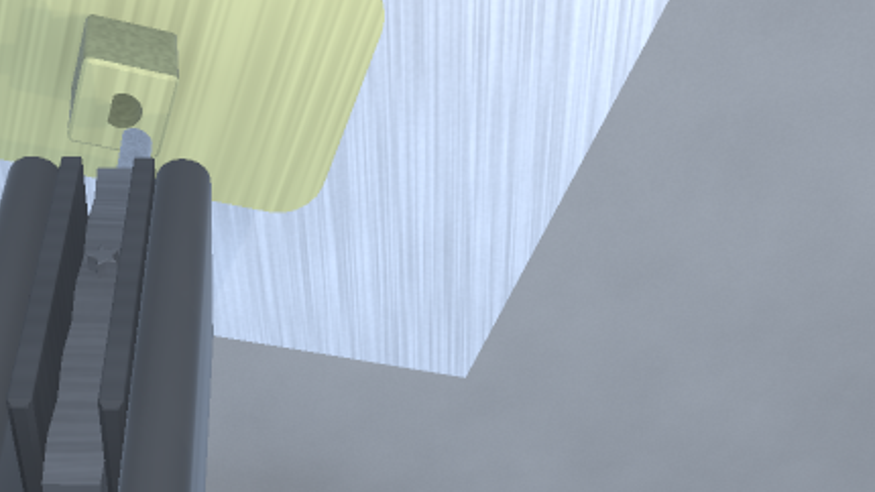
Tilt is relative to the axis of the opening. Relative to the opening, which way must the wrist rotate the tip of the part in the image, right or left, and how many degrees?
Left, 4.6 degrees

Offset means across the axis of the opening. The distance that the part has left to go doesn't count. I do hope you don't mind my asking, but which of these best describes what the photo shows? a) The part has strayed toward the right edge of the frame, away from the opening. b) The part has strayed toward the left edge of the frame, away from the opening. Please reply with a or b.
a

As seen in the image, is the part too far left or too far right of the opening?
Too far right

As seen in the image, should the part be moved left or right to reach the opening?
Left

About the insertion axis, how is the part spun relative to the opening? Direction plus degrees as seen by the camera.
CCW 15.4°

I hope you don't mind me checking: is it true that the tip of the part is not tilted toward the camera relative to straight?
No

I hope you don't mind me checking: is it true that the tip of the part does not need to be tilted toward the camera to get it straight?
Yes

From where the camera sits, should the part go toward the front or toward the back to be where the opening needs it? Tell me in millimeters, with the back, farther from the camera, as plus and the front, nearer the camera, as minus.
-0.6 mm

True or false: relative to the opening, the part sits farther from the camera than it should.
True

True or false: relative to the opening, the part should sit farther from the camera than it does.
False
